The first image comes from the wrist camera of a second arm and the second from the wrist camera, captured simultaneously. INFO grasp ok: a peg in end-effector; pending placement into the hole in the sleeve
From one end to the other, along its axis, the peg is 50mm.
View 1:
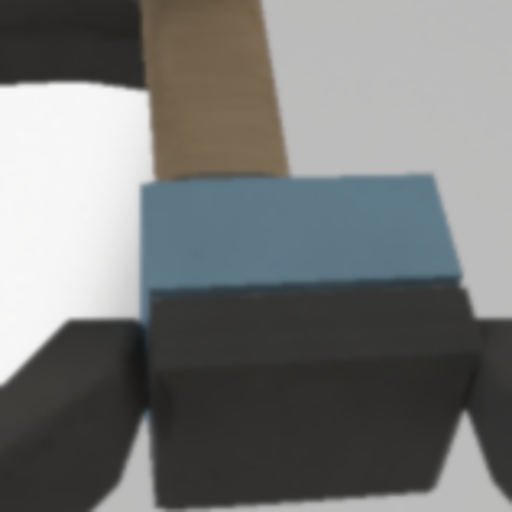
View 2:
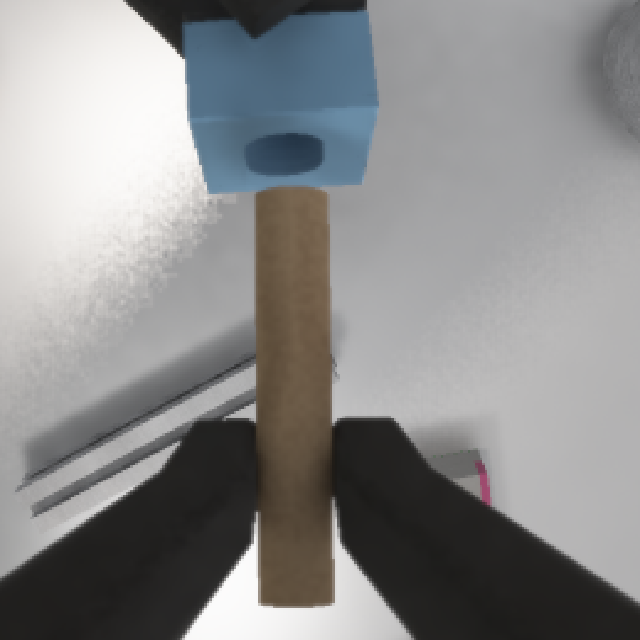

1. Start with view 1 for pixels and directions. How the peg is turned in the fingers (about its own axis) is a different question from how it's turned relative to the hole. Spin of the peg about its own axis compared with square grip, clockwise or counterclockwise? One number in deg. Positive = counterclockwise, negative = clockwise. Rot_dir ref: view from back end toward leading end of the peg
2
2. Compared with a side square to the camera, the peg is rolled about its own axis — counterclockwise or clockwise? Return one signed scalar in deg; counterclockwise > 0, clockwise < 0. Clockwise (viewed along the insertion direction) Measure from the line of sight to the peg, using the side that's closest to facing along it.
10
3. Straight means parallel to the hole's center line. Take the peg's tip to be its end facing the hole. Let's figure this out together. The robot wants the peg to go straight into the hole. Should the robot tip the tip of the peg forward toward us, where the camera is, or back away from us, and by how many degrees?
Forward toward us, 3 degrees.
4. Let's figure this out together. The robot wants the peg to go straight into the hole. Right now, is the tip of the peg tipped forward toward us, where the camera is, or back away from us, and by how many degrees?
Back away from us, 3 degrees.
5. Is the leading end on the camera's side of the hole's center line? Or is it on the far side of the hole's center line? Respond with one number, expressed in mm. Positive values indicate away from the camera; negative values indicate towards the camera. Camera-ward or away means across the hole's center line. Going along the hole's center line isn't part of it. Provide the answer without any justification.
-0.4
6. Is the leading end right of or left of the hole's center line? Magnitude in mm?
left, 4.7 mm
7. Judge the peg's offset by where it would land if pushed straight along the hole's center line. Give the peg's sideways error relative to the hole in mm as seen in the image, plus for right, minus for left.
-4.7 mm
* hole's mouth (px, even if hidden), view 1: (278, 253)
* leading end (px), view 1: (224, 200)
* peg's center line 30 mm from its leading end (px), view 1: (203, 18)
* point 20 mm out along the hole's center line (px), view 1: (255, 123)
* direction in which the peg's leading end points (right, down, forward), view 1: [0.13, 0.83, -0.55]
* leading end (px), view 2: (292, 203)
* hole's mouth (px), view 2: (284, 155)
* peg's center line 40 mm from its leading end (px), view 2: (296, 520)
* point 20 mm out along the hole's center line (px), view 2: (295, 300)
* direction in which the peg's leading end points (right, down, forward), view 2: [-0.01, -1.00, 0.02]
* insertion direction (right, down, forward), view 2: [-0.07, -1.00, 0.03]
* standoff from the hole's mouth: 8.3 mm
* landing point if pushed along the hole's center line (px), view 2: (287, 143)
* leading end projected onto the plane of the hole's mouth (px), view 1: (233, 258)
